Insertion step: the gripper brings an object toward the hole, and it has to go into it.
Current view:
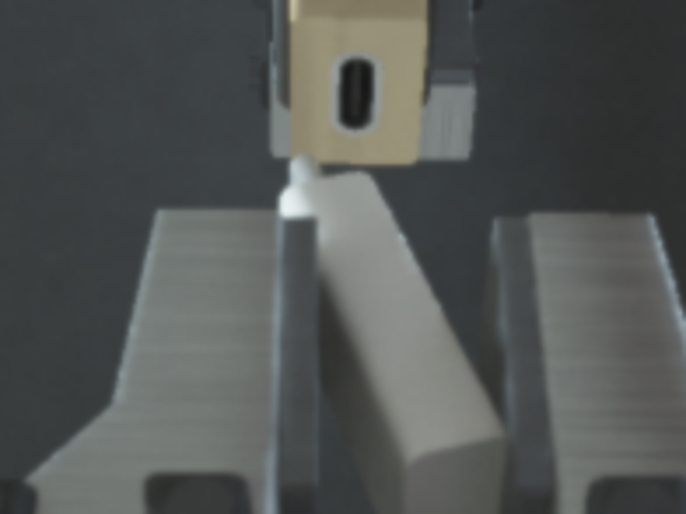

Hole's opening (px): x=356, y=94
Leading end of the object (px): x=303, y=190
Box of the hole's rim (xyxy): [337, 57, 374, 129]
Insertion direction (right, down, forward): [0.00, -0.78, 0.62]
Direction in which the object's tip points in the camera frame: [-0.29, -0.65, 0.70]
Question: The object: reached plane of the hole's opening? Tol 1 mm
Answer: No
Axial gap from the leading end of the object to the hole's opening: 11.2 mm
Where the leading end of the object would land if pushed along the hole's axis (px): x=304, y=103
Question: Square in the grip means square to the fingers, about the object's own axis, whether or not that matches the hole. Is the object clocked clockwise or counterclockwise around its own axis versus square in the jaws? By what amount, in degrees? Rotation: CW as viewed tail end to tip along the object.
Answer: Counterclockwise, 1°
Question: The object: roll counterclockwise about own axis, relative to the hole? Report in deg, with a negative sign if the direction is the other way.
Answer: 0
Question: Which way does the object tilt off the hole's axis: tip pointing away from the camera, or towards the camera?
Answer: Away
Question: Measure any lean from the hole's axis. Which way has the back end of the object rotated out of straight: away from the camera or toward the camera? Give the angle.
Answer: Toward the camera, 9°
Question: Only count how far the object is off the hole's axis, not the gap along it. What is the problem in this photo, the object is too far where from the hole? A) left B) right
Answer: A
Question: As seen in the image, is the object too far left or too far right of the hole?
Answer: Too far left
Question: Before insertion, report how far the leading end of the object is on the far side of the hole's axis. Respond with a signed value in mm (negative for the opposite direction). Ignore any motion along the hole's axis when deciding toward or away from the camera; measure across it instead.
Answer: 1.1
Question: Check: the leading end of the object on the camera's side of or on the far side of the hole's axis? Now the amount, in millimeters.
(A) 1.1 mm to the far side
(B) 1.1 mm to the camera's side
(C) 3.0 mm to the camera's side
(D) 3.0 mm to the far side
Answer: A
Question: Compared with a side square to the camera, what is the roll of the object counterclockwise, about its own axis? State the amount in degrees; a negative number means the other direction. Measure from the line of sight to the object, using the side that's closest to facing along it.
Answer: -19
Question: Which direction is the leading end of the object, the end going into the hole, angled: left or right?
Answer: left
